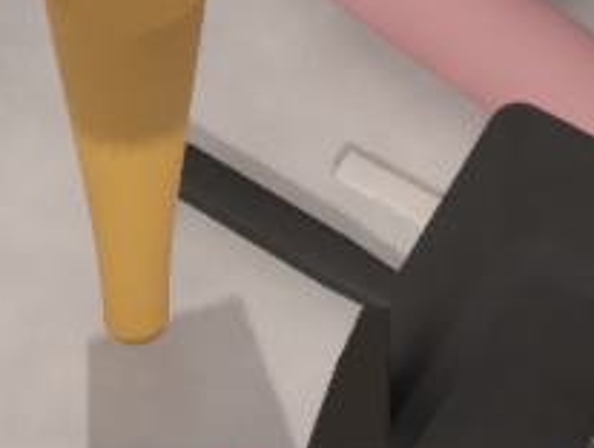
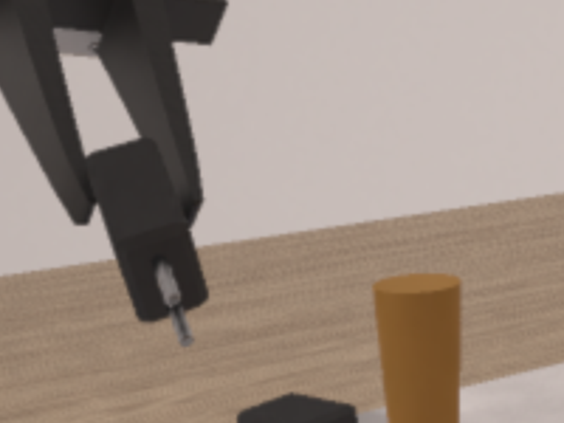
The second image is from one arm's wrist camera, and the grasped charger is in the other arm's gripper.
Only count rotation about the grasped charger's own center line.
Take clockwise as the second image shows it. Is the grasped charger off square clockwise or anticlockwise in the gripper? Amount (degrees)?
27.9° anticlockwise

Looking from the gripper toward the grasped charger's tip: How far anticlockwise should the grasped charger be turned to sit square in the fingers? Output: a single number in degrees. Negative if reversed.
27.9

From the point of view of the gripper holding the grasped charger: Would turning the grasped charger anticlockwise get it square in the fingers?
yes

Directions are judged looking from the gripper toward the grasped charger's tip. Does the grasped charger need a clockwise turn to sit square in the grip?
no
